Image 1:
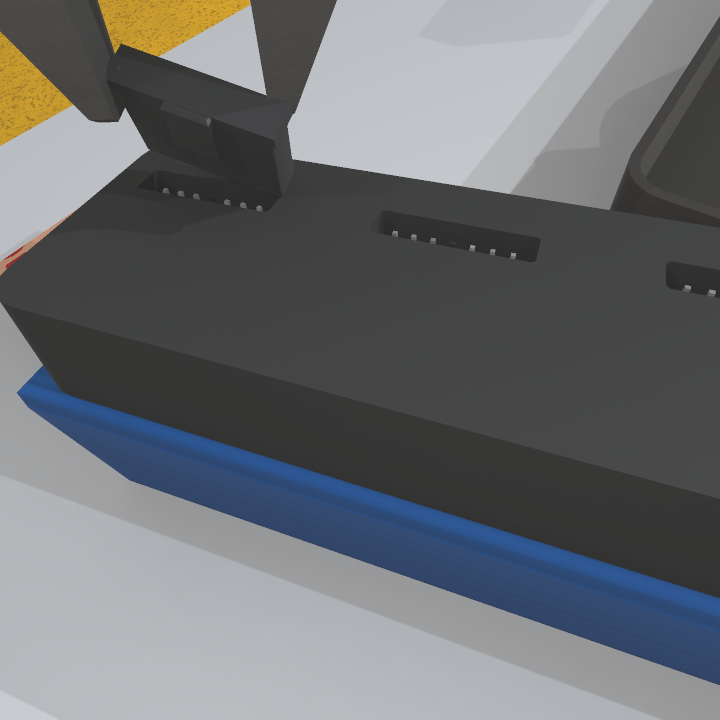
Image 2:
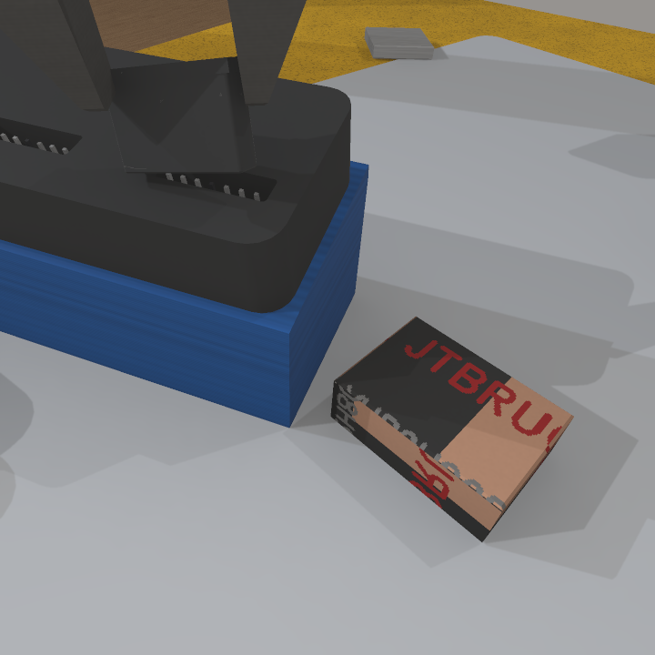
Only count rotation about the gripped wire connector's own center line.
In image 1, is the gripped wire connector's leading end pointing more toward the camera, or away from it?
away

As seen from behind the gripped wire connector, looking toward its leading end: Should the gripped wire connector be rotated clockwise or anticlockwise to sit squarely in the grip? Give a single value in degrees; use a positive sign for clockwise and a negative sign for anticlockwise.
-23
